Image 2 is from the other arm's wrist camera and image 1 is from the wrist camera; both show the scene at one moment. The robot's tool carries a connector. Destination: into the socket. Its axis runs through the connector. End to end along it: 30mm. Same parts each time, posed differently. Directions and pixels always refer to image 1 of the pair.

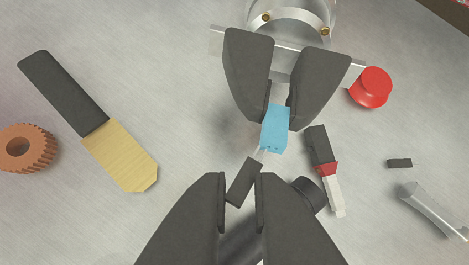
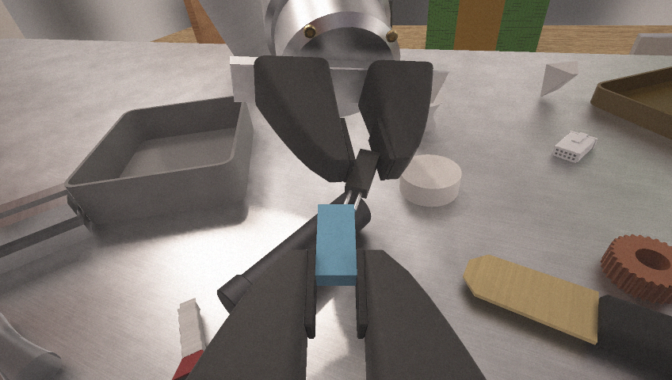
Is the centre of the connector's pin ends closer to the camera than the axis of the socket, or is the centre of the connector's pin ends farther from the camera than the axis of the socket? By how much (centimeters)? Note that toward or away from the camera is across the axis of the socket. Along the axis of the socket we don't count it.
closer, 0.07 cm

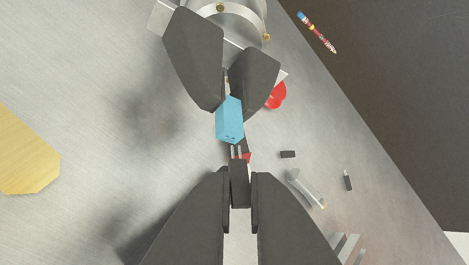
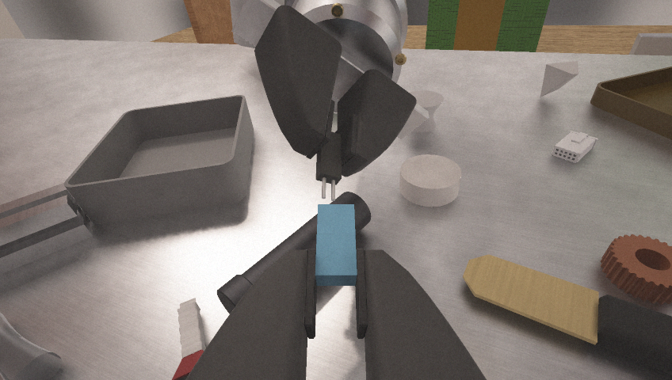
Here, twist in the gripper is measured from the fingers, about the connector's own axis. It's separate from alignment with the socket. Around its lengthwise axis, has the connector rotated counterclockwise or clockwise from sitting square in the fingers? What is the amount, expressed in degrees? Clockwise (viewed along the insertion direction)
clockwise, 11°
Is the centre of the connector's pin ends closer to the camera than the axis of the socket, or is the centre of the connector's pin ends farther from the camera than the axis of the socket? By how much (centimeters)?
farther, 0.09 cm

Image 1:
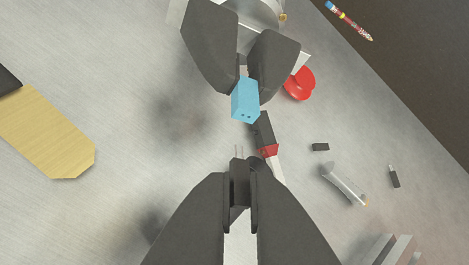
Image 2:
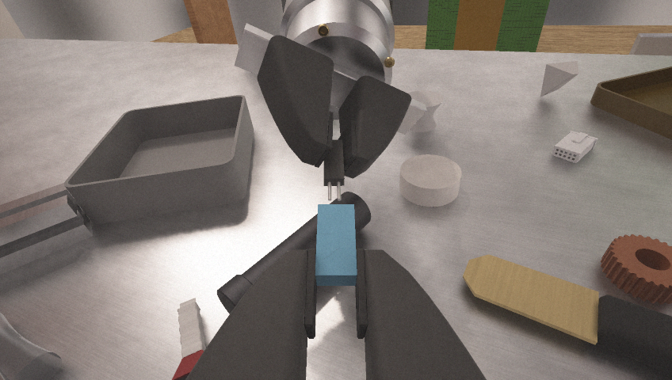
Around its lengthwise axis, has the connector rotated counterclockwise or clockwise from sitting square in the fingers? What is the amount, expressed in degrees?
clockwise, 25°
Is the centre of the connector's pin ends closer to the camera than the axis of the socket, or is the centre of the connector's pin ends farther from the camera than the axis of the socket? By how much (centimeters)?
farther, 0.85 cm

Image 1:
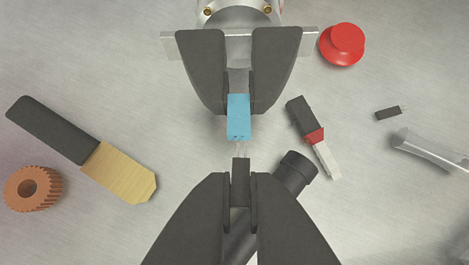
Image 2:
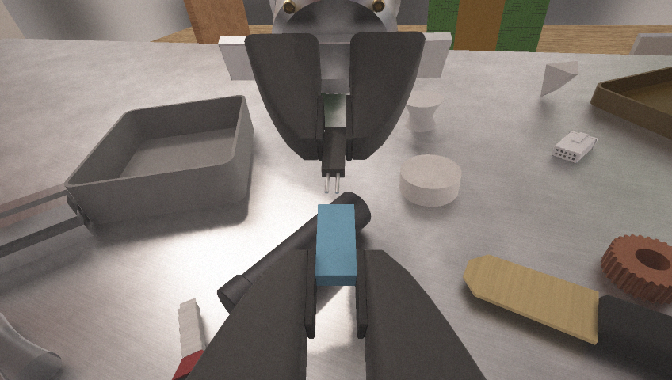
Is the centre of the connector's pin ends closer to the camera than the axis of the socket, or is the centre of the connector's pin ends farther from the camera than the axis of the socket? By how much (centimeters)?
closer, 0.32 cm

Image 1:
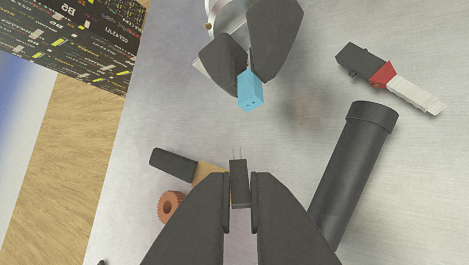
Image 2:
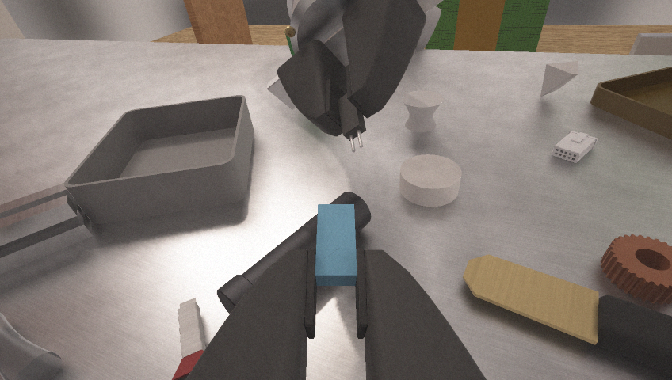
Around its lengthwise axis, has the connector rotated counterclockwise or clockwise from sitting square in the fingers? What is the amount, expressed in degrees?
0°
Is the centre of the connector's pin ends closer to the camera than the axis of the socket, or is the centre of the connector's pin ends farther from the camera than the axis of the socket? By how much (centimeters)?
farther, 0.25 cm

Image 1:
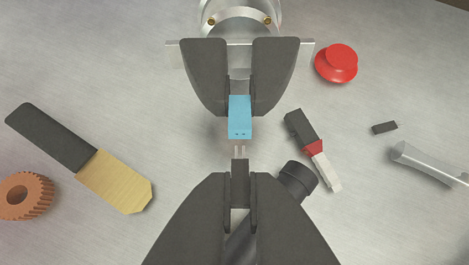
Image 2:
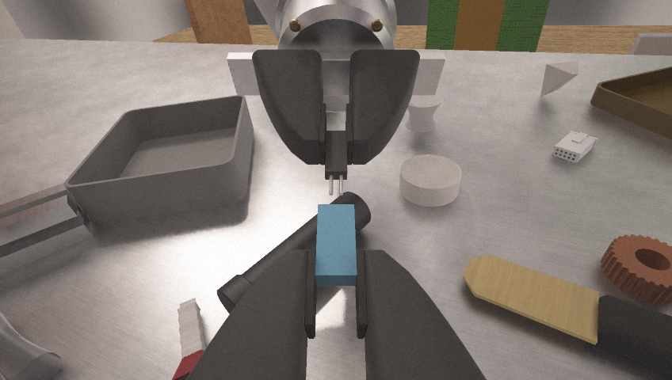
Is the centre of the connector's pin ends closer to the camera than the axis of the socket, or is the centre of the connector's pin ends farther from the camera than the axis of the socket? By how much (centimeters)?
0.00 cm
